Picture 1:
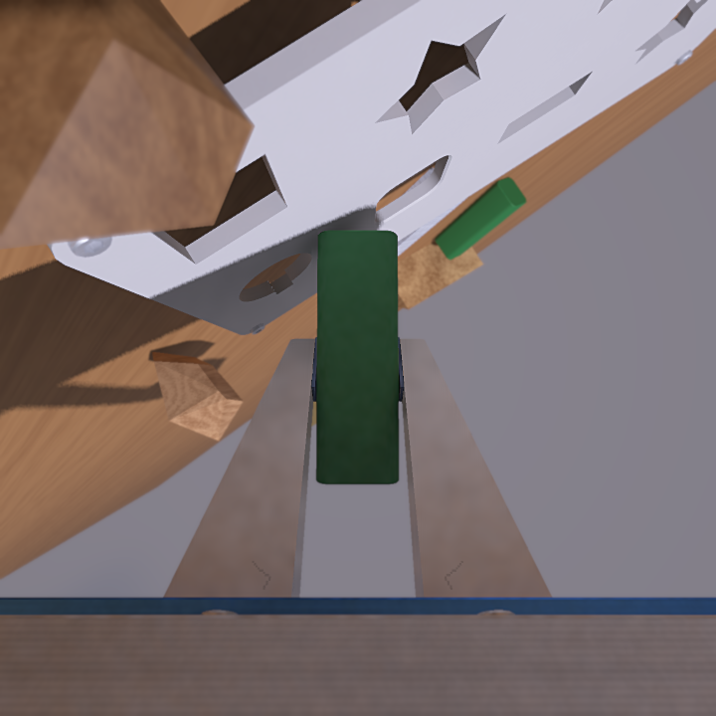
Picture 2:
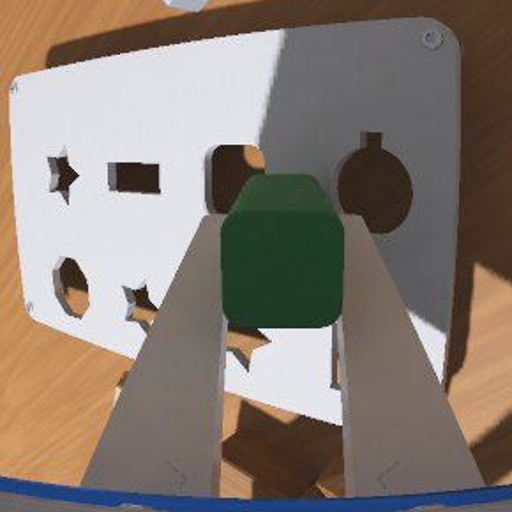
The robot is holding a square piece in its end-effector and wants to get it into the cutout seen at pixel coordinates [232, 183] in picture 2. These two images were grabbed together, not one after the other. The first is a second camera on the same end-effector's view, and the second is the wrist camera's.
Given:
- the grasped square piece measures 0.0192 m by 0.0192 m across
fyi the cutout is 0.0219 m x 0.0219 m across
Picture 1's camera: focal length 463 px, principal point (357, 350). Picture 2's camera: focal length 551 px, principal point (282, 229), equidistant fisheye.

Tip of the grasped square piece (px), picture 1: (357, 242)
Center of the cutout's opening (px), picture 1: (411, 192)
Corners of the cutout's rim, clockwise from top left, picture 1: (378, 198), (453, 150), (438, 188), (375, 228)
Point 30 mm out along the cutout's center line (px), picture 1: (473, 285)
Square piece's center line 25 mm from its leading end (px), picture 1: (357, 340)
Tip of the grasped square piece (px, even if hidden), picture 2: (282, 210)
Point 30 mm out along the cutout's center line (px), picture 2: (156, 194)
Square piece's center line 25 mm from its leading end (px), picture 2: (282, 229)
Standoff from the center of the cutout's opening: 5.1 mm
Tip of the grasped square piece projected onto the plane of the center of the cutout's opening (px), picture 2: (292, 208)
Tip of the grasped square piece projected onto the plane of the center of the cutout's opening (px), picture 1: (346, 225)
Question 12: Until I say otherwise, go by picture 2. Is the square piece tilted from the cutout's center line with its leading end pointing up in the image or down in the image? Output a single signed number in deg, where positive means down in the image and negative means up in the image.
-7
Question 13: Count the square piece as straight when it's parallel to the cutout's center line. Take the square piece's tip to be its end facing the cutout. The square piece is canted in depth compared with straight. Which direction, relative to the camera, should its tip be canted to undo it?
Toward the camera
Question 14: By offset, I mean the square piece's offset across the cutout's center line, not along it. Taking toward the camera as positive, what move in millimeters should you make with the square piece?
-18.6 mm
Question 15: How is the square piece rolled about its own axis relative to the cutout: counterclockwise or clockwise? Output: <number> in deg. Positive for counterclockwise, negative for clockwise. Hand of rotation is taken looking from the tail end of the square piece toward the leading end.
-1
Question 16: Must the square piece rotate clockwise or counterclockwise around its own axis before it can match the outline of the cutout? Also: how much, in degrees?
1° counterclockwise
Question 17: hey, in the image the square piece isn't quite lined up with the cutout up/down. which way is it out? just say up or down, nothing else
down
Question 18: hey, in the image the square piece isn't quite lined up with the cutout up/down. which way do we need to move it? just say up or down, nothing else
up
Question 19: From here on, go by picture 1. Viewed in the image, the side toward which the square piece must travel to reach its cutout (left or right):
Right
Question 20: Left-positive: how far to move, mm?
-18.3 mm
